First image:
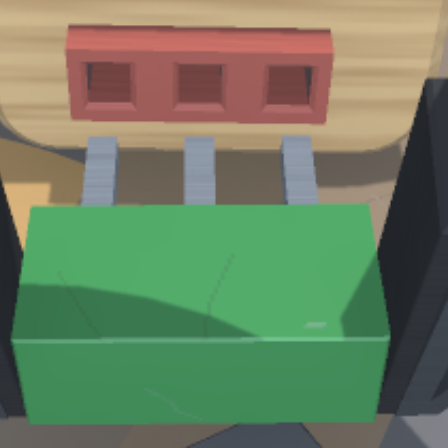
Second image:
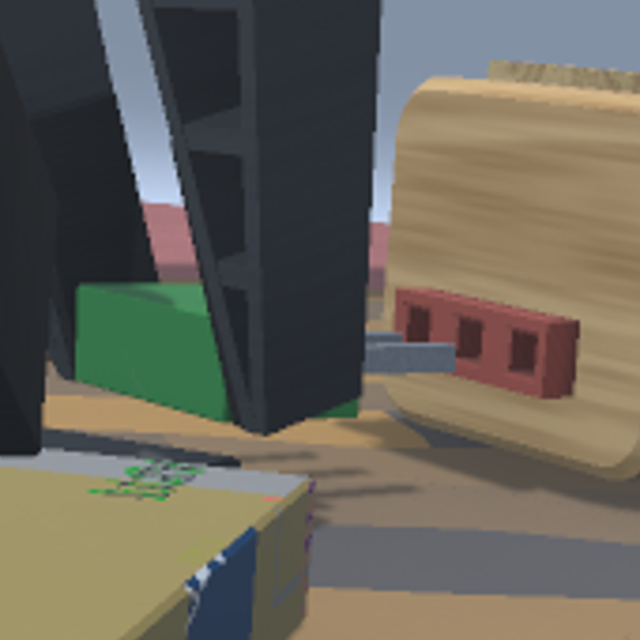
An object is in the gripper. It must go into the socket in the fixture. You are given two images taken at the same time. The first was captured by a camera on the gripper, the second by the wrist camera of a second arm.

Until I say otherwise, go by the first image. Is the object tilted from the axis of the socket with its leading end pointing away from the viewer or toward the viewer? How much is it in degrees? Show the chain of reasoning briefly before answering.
If it were straight, the object would be seen about 36° from end-on
It's seen about 36° from end-on
Its tail end leans 36 - 36 = 0°
Answer: 0°
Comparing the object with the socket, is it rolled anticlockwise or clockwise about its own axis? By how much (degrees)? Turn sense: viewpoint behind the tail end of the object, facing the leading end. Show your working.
Across its leading end, its midline runs from (89, 149) to (309, 147)
Matched to the socket, that would run from (89, 146) to (309, 150)
So it's rolled about 1° anticlockwise
Answer: anticlockwise, 1°
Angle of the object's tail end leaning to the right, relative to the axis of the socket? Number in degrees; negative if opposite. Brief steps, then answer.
Leading end at (199, 148)
30 mm back along its center line: (201, 317)
If it were straight, that would be at (201, 317)
The difference has a component of 0.0 px to the right
At about 9.28 px/mm, that's 0.0 / 9.28 = 0.0 mm
Its tail end leans asin(0.0 / 30) = 0° that way
Answer: 0
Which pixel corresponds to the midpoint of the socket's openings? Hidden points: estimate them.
(199, 88)
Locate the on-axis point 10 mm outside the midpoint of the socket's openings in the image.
(199, 133)
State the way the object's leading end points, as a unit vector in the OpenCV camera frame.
[-0.01, -0.77, 0.64]
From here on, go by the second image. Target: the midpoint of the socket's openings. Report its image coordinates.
(465, 341)
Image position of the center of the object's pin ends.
(394, 345)
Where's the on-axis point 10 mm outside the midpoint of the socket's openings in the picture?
(410, 342)
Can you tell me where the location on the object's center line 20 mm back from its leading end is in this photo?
(274, 348)
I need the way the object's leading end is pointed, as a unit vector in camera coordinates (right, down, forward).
[0.77, -0.06, 0.64]
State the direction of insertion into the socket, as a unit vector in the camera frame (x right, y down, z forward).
[0.77, -0.06, 0.64]
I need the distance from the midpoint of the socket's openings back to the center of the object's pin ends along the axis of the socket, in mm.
12.7 mm
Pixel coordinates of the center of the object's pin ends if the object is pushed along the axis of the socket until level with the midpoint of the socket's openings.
(465, 343)
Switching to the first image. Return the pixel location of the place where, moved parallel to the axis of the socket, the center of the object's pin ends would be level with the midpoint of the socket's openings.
(199, 90)
